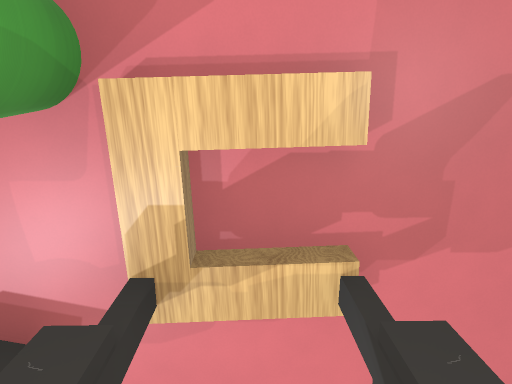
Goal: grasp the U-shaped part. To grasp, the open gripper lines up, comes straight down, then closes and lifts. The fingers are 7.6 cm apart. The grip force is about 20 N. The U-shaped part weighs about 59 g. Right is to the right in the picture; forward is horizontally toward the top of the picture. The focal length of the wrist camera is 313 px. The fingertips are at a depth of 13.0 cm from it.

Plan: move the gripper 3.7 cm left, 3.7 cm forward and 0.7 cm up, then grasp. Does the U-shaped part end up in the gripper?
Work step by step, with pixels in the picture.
Open fingertips: [36, 212] and [249, 211]
Their height above the table: 2.4 cm
Way in: clear.
Between the pads: nothing. They close 0.8 cm short of it.
Answer: No.

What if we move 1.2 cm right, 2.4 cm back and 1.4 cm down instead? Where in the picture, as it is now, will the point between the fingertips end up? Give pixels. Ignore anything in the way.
[274, 318]

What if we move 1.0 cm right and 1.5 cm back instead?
[272, 320]

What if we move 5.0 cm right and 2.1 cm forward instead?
[373, 242]

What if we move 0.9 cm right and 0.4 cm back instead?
[269, 300]
